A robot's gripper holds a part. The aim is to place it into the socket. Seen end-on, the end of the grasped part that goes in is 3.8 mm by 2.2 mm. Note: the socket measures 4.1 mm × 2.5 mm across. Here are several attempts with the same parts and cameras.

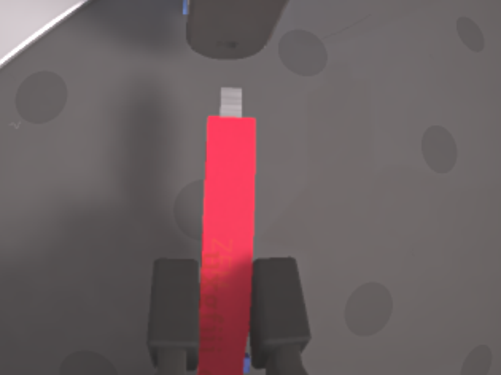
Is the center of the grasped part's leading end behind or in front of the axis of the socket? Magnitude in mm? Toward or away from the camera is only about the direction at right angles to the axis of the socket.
Behind, 2.5 mm

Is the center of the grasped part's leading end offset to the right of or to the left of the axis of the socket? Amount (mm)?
Right, 0.5 mm

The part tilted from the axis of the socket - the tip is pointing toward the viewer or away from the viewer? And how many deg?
0 deg
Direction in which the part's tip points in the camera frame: [0.05, -0.96, 0.27]

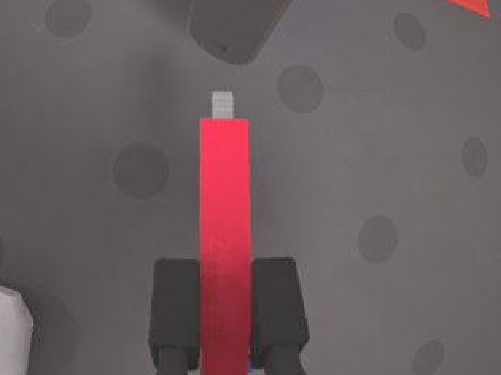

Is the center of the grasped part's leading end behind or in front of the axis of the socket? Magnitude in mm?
In front, 3.3 mm

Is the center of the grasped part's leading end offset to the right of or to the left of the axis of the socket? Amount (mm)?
Right, 5.6 mm

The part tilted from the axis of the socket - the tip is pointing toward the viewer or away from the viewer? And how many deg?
Away, 10 deg
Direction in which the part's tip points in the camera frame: [0.01, -0.94, 0.33]

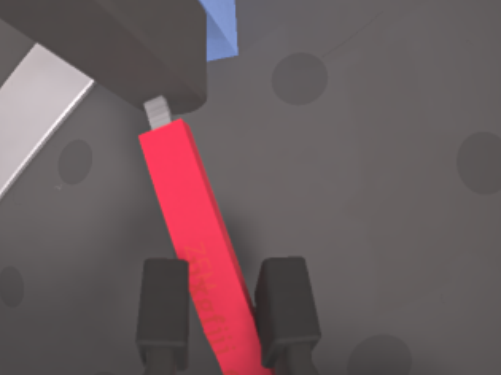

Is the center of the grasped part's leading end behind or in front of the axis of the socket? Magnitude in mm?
In front, 3.2 mm

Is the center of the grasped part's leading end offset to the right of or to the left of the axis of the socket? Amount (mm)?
Left, 2.4 mm
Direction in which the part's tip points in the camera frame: [-0.32, -0.90, 0.29]

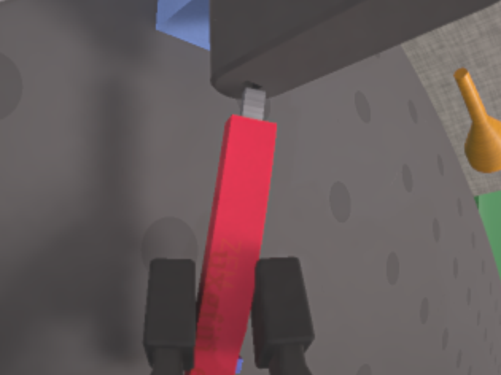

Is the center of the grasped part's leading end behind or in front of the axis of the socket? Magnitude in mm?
Behind, 1.4 mm

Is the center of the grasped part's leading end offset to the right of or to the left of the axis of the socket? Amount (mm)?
Right, 0.7 mm

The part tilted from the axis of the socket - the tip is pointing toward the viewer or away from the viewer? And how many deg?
Toward, 2 deg
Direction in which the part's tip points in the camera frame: [0.16, -0.95, 0.26]

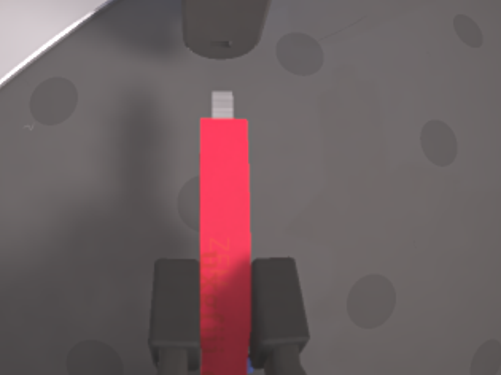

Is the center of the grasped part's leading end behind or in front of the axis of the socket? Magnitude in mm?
0.0 mm

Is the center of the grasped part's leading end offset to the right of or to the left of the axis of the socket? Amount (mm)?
0.0 mm

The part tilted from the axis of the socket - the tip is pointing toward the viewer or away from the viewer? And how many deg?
0 deg
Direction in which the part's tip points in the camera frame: [0.01, -0.94, 0.33]

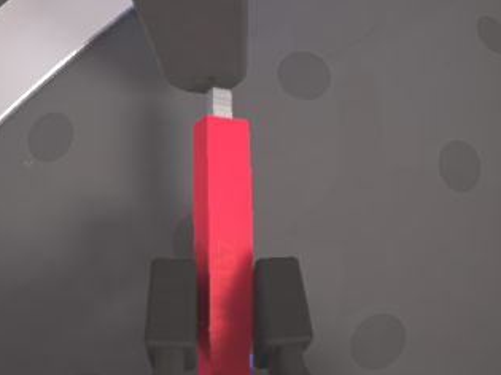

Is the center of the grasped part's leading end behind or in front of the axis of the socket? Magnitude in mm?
Behind, 0.6 mm

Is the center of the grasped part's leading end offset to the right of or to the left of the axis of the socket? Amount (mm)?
Right, 2.8 mm

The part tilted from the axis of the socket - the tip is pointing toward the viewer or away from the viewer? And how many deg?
Toward, 2 deg
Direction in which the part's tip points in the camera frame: [-0.01, -0.96, 0.29]

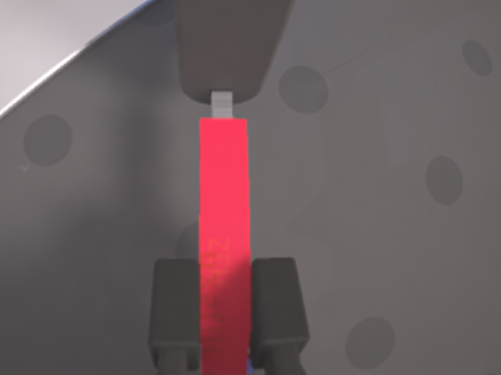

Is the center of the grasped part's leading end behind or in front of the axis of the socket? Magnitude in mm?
0.0 mm

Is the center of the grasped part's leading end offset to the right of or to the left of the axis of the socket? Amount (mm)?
Right, 0.1 mm

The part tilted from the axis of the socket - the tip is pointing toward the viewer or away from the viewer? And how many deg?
0 deg
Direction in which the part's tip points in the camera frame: [0.00, -0.94, 0.33]

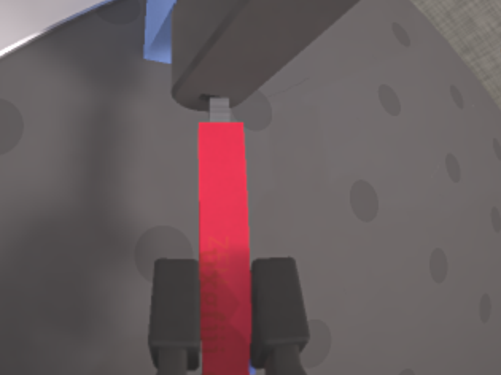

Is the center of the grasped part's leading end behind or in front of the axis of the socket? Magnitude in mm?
Behind, 0.9 mm

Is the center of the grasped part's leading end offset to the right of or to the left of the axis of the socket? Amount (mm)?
Right, 1.9 mm

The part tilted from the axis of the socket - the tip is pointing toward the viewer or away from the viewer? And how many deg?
Away, 2 deg
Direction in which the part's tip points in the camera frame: [0.00, -0.91, 0.42]
